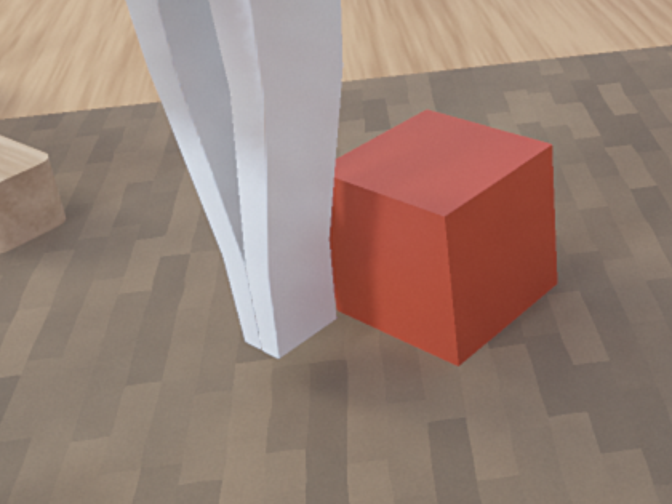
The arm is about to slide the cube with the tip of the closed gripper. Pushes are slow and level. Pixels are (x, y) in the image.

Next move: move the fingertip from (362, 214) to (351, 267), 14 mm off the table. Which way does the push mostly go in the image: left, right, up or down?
down

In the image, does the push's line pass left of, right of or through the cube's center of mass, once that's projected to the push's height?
Left of it

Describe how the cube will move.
It slides, and turns counterclockwise by about 20° (seen from above).
